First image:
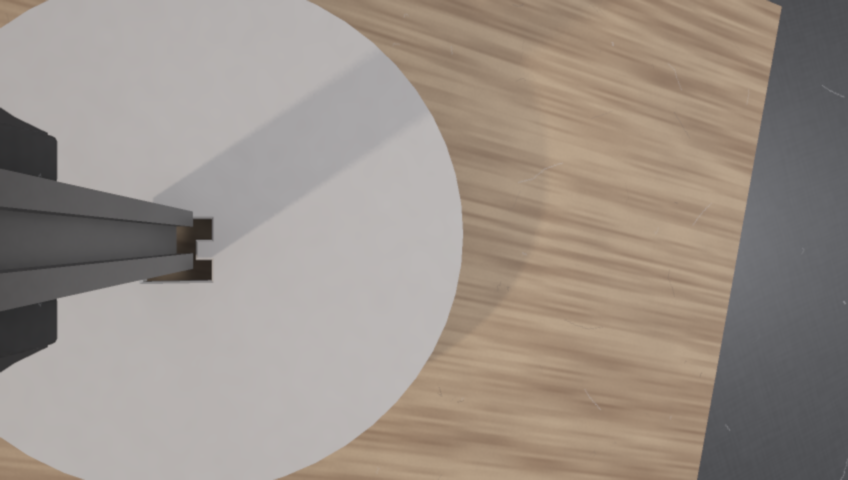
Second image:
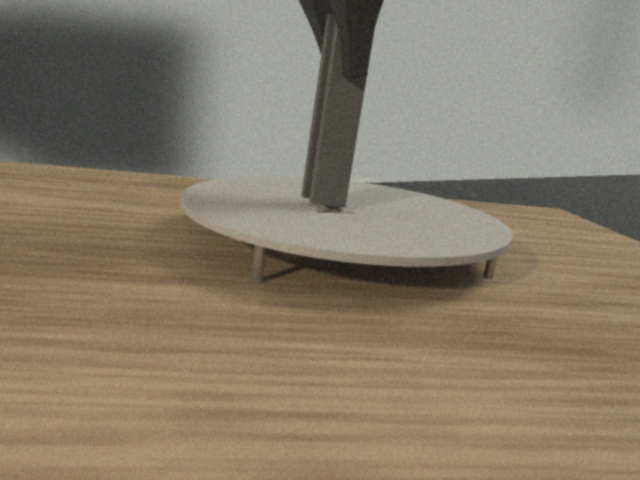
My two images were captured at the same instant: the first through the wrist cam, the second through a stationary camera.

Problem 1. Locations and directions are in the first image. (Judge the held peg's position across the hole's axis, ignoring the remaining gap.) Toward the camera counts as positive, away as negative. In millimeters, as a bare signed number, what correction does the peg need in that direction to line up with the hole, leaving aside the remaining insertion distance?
3.7
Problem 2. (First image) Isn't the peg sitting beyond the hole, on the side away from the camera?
Yes
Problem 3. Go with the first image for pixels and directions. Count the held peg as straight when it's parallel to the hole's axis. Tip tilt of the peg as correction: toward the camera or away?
As correction, the tip should be tilted 2° toward the camera.
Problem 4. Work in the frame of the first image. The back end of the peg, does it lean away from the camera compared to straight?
No
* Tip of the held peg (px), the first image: (161, 240)
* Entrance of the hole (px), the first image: (177, 249)
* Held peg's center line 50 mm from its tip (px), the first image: (72, 240)
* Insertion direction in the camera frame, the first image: [-0.20, 0.00, 0.98]
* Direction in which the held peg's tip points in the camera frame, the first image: [-0.24, 0.00, 0.97]
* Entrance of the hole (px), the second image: (330, 208)
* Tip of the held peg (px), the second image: (322, 201)
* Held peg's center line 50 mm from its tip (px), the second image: (337, 107)
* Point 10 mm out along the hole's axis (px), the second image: (332, 190)
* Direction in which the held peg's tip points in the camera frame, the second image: [-0.15, 0.96, 0.26]
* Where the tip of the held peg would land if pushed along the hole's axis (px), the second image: (322, 206)
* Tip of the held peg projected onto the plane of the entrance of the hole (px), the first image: (164, 240)
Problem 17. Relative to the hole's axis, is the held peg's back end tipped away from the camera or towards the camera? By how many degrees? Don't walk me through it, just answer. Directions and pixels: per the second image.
Away, 1°
